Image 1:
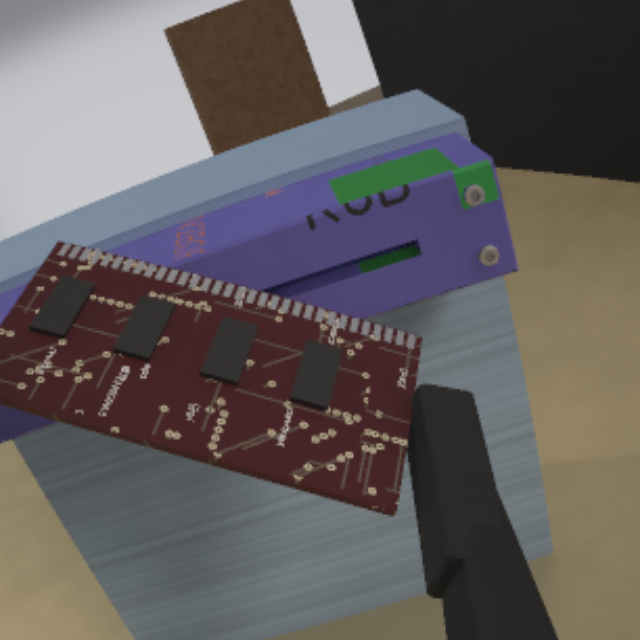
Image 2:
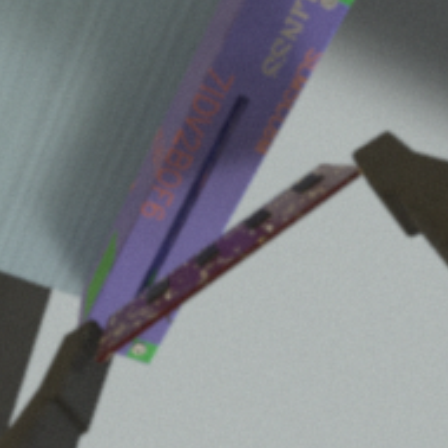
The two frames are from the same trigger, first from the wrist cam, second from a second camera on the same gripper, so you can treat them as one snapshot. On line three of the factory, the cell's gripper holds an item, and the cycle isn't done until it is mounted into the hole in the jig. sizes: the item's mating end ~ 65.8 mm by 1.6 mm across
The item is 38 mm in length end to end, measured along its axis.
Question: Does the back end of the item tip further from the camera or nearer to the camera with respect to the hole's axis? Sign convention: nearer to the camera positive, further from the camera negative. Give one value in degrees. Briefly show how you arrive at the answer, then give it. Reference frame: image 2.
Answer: If it were straight, the item would be seen about 30° from end-on
It's seen about 8° from end-on
Its back end leans 30 - 8 = 22° nearer to the camera, so its leading end points further from the camera
So: 22

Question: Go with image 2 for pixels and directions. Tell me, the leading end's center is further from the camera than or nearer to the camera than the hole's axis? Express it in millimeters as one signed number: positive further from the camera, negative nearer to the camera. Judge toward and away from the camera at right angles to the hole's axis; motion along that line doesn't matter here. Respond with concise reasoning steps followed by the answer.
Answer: Image 2: leading end at x=215, y=242, hole at x=185, y=210
Image 1: leading end at x=236, y=287, hole at x=249, y=302
Let g be the gap along the axis, d the offset away from image 2's camera, and s the offset to the right in image 2
s ≈ 6.7 mm
In image 2 it looks 8.9 mm out along the axis: 0.46 g + 0.89 d - 0.03 s = 8.9
In image 1 it looks -2.8 mm out along the axis: 0.38 g - 0.69 d - 0.61 s = -2.8
Solving: g = 11.3 mm, d = 4.4 mm
So: 4.4

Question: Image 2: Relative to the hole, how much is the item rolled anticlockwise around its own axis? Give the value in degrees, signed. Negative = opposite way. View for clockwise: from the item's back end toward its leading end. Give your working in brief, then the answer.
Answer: Across its leading end, its midline runs from x=114, y=315 to x=318, y=169
Matched to the hole, that would run from x=164, y=354 to x=269, y=126
So it's rolled about 30° clockwise
So: -30

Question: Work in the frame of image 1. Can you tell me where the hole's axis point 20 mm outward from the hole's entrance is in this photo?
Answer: x=253, y=348

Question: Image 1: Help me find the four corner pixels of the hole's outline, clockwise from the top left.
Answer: x=84, y=353, x=417, y=239, x=422, y=254, x=91, y=367

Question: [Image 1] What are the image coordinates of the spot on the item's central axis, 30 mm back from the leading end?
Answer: x=185, y=410

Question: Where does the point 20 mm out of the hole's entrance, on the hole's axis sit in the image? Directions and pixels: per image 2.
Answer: x=189, y=248

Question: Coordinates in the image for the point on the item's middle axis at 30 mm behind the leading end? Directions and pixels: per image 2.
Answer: x=226, y=259

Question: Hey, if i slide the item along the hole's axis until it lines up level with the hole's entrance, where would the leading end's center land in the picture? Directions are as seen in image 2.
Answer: x=212, y=221

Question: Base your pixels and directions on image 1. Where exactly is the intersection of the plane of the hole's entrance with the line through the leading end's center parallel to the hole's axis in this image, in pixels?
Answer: x=235, y=265

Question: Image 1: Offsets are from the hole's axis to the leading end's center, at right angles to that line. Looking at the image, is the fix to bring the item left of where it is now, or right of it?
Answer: The fix is to bring it right.

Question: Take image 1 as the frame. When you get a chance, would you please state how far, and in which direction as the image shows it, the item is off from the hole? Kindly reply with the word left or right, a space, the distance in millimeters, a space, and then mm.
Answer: left 2.2 mm
